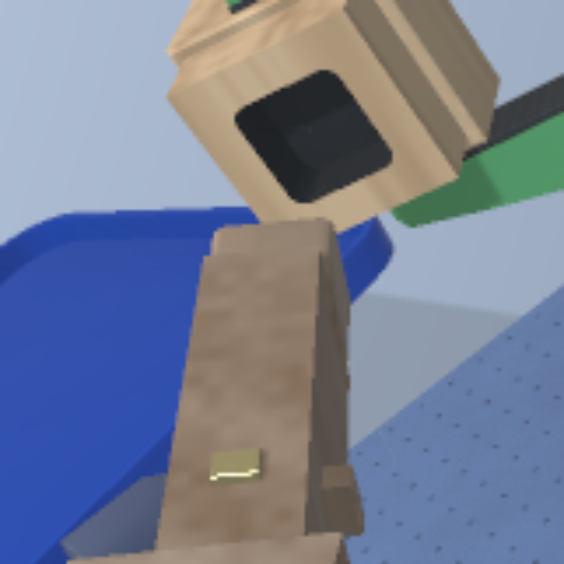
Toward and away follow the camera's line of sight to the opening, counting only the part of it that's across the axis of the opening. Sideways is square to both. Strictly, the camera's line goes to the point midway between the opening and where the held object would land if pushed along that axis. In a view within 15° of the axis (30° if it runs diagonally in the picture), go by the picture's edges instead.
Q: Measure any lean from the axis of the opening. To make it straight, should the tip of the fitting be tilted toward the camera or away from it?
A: The tip should be tilted 3.5° away from the camera.
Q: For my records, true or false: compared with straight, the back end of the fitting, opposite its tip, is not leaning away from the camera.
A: False
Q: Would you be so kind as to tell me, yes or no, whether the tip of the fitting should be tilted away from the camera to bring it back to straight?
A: Yes
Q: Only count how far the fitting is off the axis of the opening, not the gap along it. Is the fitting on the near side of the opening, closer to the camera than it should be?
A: No
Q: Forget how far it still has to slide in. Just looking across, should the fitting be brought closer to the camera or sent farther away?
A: closer
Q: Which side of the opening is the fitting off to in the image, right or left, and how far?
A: Right, 1.3 mm
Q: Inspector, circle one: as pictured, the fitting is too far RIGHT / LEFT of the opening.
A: Right
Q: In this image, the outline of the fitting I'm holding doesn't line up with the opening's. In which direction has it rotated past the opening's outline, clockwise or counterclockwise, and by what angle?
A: Clockwise, 24.9°.
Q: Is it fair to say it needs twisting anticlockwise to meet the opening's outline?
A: Yes
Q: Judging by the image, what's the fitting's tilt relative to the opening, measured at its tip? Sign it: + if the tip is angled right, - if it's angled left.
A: -8.7°
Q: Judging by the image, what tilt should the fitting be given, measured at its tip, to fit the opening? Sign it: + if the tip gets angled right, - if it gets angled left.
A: 8.7°
